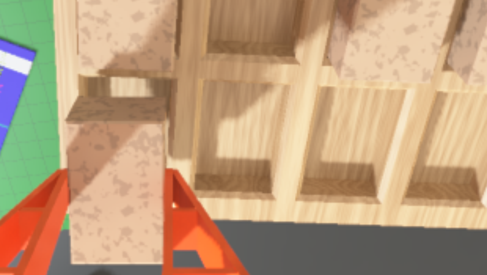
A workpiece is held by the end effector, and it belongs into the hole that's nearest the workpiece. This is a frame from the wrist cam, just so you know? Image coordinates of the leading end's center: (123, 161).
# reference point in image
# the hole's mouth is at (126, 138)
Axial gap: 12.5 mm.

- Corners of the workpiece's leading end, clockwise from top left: (80, 97), (163, 98), (163, 221), (85, 221)
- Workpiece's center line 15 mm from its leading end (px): (119, 178)
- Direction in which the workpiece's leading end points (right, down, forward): [0.00, -0.26, 0.96]
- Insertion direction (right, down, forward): [-0.01, -0.49, 0.87]
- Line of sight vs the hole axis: 35°
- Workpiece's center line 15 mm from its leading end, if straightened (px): (120, 188)
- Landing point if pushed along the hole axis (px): (125, 141)
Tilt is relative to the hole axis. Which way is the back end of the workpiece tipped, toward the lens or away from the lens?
Toward the lens
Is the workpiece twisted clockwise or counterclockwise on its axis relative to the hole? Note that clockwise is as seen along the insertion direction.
Counterclockwise
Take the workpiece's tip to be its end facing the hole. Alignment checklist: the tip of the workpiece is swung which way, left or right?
right
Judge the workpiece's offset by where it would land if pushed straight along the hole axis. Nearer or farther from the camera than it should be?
farther
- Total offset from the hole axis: 1.3 mm
